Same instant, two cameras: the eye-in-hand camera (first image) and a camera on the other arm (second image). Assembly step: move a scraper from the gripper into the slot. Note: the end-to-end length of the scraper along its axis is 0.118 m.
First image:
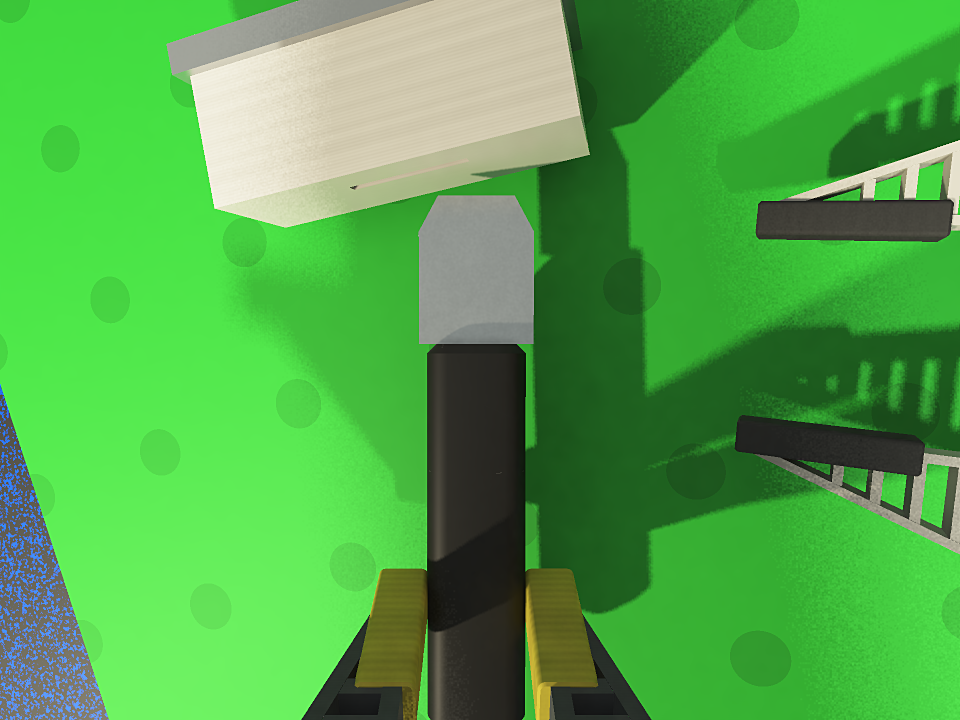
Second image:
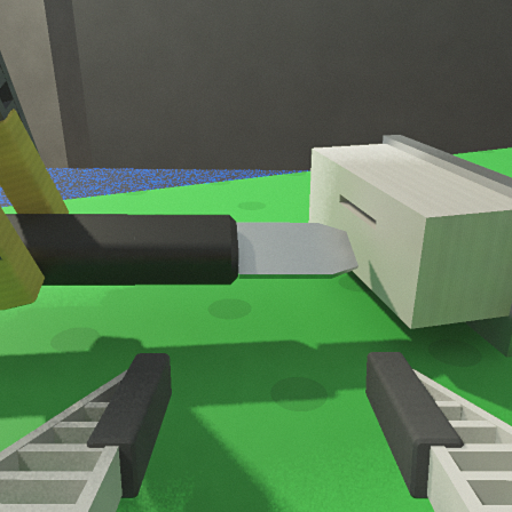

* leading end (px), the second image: x=351, y=248
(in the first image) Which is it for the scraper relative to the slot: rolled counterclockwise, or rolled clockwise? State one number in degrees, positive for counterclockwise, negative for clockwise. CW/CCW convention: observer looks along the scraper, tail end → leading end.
-13
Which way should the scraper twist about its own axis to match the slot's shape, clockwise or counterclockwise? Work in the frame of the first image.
counterclockwise
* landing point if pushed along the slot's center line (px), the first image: x=471, y=168
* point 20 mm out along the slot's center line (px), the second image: x=293, y=216
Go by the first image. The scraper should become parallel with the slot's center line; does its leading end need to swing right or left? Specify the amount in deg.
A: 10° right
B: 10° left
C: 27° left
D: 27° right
B
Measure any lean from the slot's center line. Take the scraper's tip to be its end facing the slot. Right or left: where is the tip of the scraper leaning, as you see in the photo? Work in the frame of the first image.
right
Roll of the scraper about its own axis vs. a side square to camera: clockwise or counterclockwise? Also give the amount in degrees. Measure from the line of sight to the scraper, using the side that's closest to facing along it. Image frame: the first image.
0°
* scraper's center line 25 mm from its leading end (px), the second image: x=265, y=248
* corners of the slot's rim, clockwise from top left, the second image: x=339, y=193, x=376, y=220, x=375, y=230, x=339, y=202
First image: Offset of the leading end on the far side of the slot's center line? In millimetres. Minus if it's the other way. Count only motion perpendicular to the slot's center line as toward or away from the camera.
3.8
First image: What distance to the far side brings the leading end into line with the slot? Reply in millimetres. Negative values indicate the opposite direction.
-3.8
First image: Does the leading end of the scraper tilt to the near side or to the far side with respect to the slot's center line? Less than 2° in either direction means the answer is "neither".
neither
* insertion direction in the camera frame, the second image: [0.97, -0.11, 0.20]
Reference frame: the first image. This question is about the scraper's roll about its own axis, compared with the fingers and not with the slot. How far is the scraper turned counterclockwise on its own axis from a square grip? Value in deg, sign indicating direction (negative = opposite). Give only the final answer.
0
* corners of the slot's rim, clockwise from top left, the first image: x=349, y=187, x=466, y=158, x=469, y=161, x=354, y=189
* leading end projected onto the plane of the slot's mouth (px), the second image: x=372, y=246
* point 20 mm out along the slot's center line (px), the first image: x=425, y=265
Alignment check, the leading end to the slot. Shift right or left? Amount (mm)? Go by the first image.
13.8 mm left
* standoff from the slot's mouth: 6.3 mm
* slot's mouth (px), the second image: x=356, y=210
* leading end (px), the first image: x=476, y=196
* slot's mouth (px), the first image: x=408, y=174
